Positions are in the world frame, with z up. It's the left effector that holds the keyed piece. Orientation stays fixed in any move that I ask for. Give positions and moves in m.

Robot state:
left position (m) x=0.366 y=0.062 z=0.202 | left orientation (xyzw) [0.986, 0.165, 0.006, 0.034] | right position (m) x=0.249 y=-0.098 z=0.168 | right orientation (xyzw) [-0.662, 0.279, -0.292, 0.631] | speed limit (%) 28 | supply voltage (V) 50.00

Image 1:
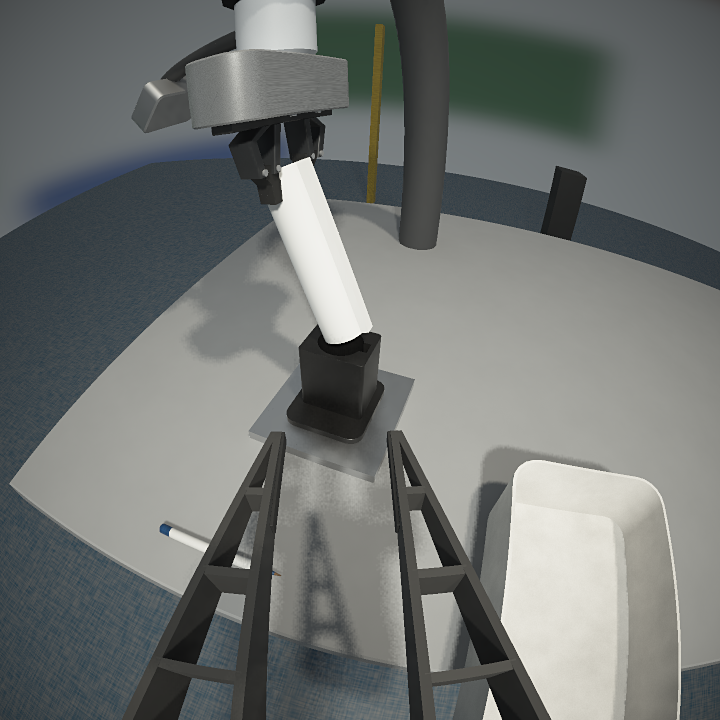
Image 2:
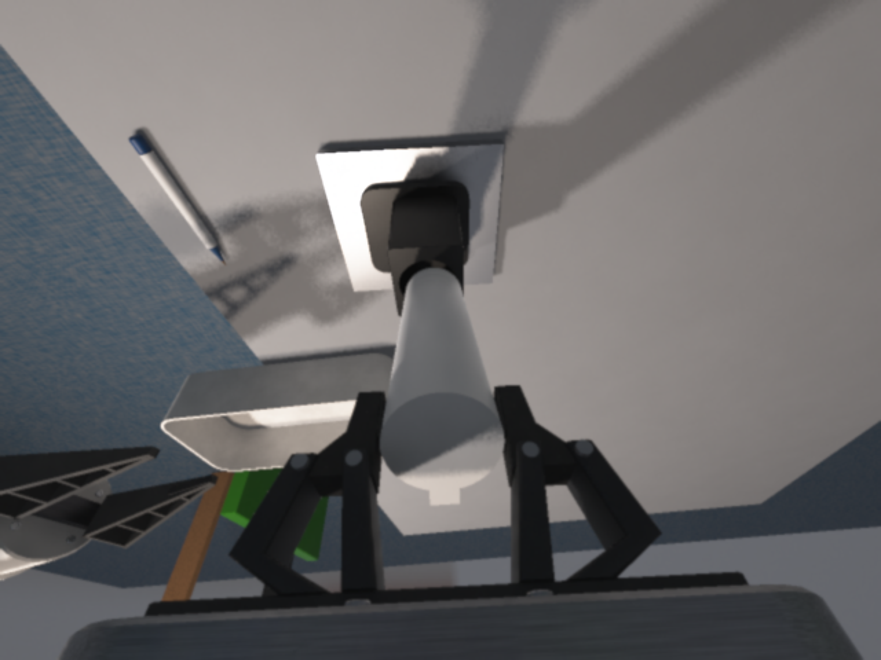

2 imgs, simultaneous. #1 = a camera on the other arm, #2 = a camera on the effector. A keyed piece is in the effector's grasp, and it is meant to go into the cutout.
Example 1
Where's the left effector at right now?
x=0.366 y=0.062 z=0.202

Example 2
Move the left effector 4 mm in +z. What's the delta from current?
x=0.000 y=0.000 z=0.004
